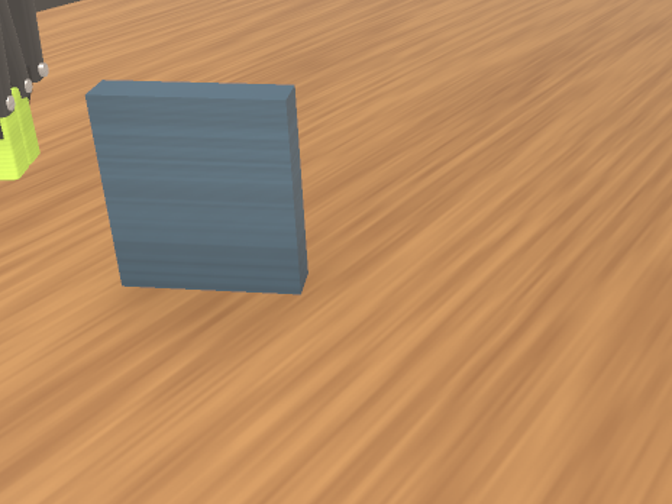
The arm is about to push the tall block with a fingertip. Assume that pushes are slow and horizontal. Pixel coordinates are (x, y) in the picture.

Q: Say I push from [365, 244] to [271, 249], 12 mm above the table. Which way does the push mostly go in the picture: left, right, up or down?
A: left

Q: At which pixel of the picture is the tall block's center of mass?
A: [204, 190]

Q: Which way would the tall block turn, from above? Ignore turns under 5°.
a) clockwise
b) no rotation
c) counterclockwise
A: b
